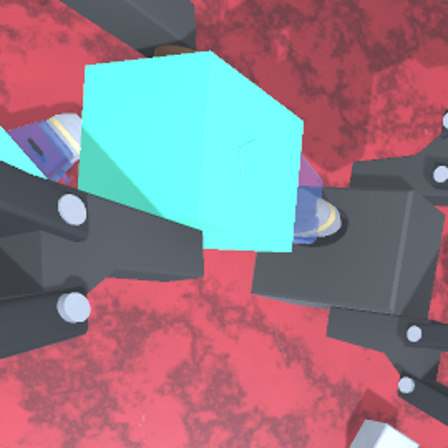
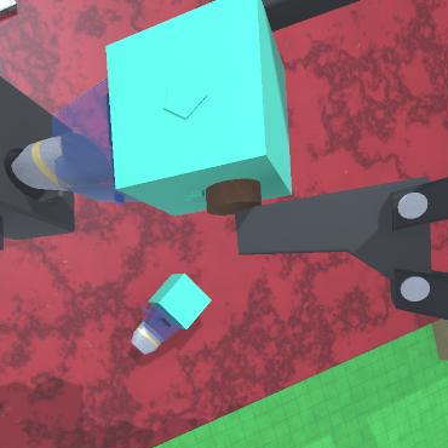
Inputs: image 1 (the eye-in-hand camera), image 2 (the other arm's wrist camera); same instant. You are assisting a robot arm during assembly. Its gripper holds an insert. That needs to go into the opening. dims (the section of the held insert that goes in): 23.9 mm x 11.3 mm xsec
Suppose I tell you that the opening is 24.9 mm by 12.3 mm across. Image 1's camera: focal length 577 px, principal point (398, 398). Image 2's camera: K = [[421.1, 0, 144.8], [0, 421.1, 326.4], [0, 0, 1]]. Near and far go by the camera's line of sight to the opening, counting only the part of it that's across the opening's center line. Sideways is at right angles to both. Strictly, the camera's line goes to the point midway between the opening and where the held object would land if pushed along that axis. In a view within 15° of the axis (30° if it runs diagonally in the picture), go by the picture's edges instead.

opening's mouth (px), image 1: (312, 223)
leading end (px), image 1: (318, 224)
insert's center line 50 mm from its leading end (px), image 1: (205, 170)
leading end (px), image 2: (31, 174)
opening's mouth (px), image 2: (36, 178)
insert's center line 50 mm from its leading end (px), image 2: (194, 129)
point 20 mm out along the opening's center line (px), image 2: (94, 166)
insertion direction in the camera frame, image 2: [-0.91, 0.02, 0.41]
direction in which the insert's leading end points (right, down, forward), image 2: [-0.89, 0.05, 0.46]
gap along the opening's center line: 0.6 mm
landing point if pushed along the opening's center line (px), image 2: (30, 174)
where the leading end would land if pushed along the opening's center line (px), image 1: (319, 224)
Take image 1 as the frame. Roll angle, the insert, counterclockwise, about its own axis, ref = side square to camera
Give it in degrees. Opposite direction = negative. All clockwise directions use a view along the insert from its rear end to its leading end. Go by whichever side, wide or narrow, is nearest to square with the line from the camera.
20.1
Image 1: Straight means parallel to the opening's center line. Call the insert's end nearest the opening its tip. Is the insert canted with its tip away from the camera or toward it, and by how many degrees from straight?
Tip away from the camera, 3.5°
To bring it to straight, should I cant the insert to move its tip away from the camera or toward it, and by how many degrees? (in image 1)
Tip toward the camera, 3.5°
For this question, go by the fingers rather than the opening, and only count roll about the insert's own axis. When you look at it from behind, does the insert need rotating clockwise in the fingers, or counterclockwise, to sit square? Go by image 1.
counterclockwise
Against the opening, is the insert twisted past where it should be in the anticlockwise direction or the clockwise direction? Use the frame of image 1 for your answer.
anticlockwise
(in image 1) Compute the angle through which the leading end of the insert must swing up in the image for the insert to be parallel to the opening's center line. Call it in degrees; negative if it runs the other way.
-0.4
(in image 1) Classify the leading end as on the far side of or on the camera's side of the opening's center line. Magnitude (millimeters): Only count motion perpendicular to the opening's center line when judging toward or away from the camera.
camera's side, 2.7 mm
